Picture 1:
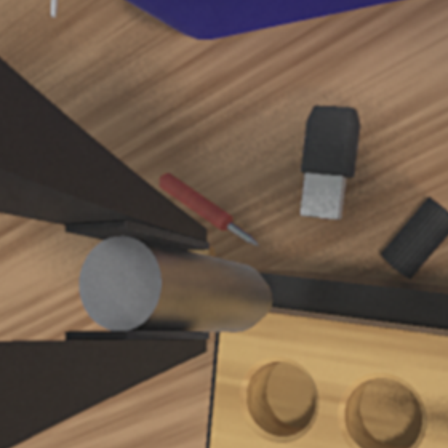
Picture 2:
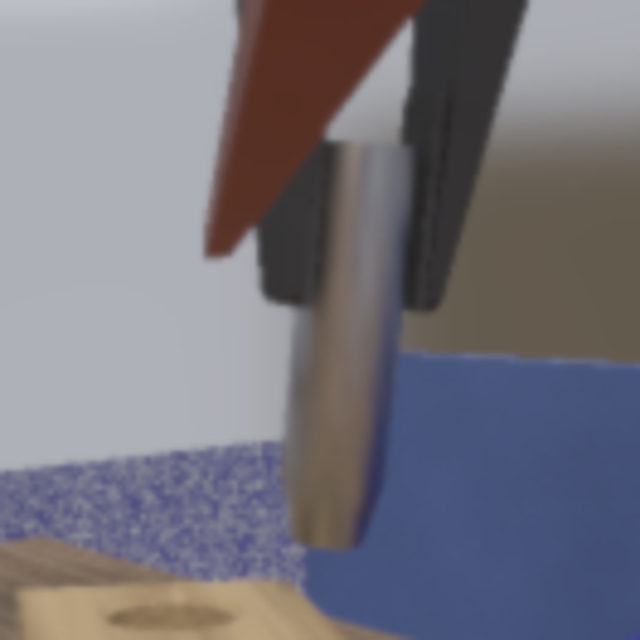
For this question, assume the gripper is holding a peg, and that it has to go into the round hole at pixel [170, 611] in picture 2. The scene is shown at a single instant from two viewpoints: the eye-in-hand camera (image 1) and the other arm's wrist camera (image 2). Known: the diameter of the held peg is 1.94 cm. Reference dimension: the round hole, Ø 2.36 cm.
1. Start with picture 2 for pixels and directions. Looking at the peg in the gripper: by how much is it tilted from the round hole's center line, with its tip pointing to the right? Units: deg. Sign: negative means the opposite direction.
-5

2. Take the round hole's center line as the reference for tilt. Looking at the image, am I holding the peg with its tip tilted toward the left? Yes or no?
Yes

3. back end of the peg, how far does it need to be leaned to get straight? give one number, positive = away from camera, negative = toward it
+2°

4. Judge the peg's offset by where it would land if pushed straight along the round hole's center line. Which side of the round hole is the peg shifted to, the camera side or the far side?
The far side, 13.2 mm.

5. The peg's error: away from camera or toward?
Away from the camera.
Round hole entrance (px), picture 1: [278, 399]
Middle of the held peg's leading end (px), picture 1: [251, 299]
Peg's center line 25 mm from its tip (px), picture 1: [215, 295]
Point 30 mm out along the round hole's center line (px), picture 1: [234, 416]
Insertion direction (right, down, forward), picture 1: [0.39, -0.07, 0.92]
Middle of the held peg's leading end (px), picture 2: [326, 540]
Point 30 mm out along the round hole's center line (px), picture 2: [168, 446]
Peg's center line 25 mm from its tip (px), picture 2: [338, 407]
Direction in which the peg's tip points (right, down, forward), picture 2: [-0.06, 0.97, 0.23]
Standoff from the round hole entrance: 10.4 mm
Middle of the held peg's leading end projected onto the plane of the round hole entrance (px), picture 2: [325, 594]
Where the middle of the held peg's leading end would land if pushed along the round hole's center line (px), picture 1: [265, 298]
